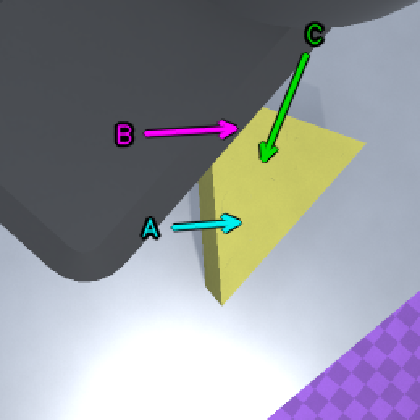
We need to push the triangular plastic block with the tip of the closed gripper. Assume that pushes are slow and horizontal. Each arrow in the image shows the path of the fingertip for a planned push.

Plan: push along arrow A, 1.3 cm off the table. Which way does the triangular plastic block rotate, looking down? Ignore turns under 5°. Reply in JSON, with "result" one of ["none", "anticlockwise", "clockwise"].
{"result": "anticlockwise"}
